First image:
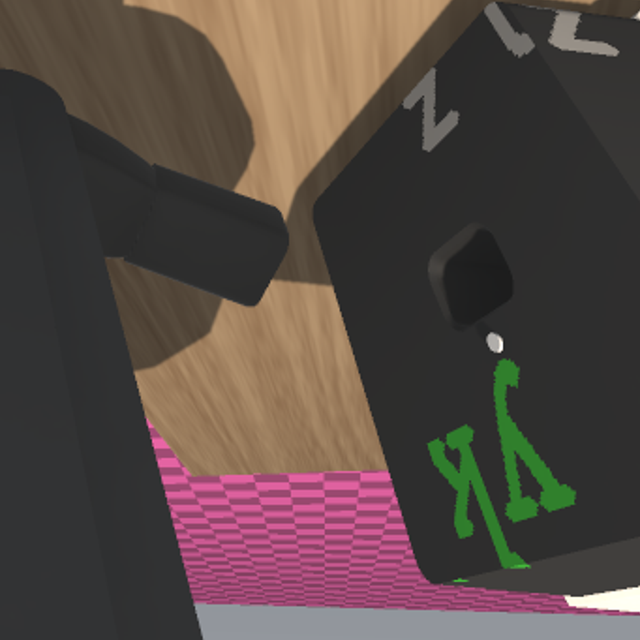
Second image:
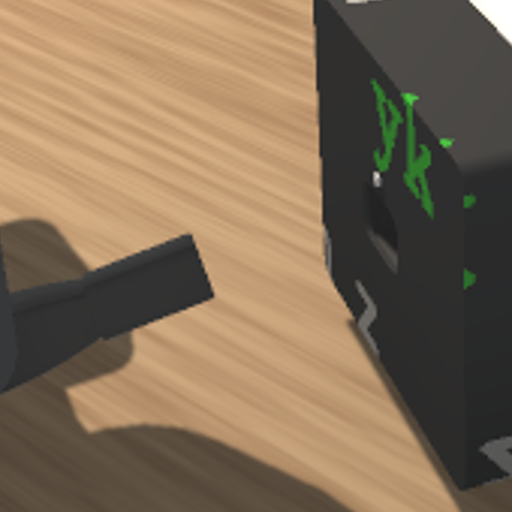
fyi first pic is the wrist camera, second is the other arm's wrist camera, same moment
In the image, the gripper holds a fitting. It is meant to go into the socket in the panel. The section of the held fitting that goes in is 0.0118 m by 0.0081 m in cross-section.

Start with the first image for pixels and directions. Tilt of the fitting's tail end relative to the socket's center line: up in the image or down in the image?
Up
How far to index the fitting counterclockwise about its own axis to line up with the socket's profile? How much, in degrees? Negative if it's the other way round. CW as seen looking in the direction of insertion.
-23.8
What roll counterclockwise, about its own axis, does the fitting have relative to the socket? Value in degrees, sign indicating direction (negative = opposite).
23.8
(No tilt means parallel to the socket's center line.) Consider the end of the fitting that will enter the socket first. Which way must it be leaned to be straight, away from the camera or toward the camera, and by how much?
Away from the camera, 2.8°
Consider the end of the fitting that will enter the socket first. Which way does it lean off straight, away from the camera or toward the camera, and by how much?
Toward the camera, 2.8°
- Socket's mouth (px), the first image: [467, 277]
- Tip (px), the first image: [265, 257]
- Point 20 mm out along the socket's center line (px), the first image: [315, 260]
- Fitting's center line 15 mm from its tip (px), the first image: [150, 216]
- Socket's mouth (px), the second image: [379, 225]
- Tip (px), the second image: [203, 264]
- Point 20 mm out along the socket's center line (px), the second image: [247, 256]
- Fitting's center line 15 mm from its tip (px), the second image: [103, 303]
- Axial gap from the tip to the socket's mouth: 26.4 mm
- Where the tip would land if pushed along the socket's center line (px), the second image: [379, 223]
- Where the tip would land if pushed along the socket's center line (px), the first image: [468, 279]
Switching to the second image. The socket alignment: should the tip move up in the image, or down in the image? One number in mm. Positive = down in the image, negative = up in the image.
0.3
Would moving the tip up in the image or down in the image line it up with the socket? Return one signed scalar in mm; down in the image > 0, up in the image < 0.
0.3
